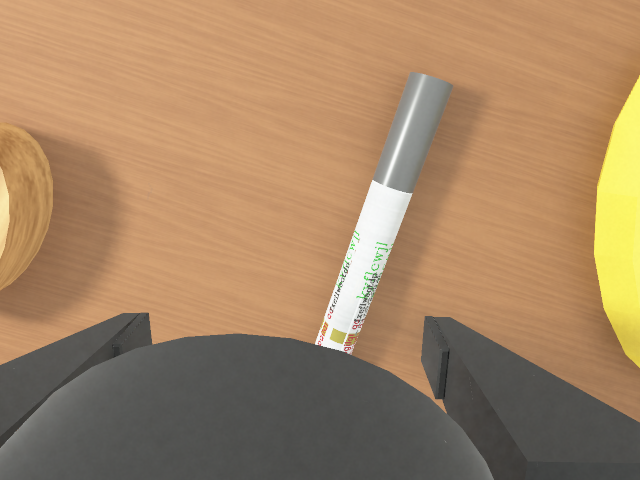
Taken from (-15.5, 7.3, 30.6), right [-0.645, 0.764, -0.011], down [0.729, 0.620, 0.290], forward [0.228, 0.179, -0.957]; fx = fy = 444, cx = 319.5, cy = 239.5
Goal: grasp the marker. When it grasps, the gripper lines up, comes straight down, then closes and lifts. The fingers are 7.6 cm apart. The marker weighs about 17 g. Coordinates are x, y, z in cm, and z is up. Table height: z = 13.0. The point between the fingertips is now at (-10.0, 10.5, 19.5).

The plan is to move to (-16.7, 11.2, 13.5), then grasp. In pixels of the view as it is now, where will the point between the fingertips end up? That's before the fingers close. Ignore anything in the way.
(426, 148)

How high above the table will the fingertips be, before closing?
0.5 cm

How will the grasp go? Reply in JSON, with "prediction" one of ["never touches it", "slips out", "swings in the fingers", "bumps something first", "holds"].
{"prediction": "holds"}
